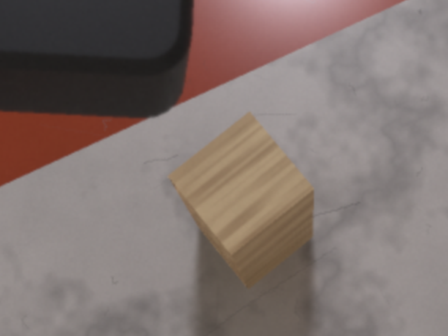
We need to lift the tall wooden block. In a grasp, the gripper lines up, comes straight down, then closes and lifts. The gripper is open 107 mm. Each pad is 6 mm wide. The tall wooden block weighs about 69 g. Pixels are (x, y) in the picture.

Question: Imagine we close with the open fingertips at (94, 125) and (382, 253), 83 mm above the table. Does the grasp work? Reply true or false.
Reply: true
